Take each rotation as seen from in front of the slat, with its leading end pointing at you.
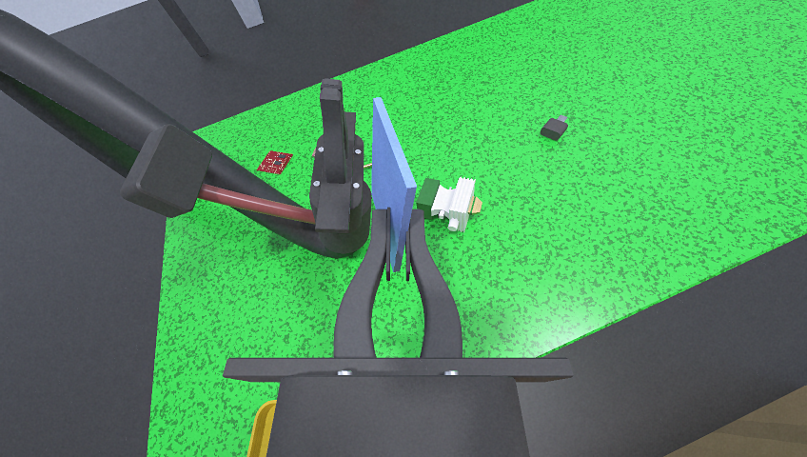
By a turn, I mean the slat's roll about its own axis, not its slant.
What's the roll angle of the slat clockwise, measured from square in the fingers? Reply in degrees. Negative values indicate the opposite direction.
-5
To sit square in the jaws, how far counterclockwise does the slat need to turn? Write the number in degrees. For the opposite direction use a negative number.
-5
